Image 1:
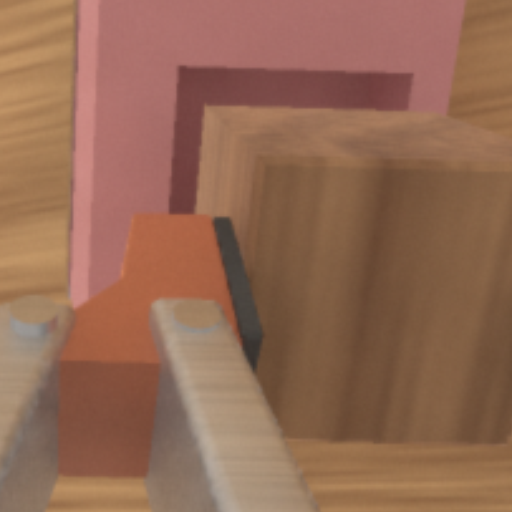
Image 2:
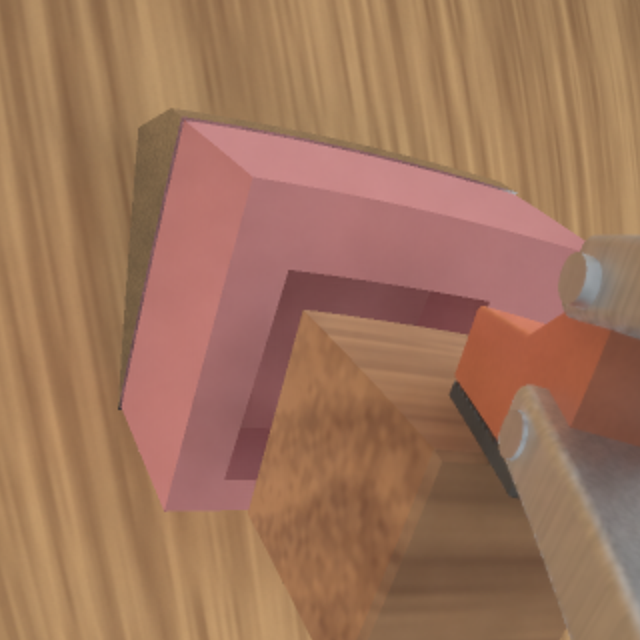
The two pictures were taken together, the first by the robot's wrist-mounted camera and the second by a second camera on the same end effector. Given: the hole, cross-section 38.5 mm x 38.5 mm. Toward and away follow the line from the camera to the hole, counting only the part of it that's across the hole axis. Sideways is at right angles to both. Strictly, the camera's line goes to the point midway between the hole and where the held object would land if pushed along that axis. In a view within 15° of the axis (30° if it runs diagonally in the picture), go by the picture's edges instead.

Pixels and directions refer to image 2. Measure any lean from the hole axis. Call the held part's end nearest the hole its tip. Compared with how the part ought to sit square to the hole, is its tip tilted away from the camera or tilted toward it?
Away from the camera
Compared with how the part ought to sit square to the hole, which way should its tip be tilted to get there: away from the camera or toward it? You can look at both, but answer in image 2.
Toward it
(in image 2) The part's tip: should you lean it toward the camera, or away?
toward
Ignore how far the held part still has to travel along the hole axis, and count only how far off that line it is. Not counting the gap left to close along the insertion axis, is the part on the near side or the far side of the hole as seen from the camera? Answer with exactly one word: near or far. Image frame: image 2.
near
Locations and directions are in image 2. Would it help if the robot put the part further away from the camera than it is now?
Yes
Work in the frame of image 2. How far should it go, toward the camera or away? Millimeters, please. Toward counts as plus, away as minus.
-2.2 mm
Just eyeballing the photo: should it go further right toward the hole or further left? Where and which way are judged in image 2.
It should go further right.
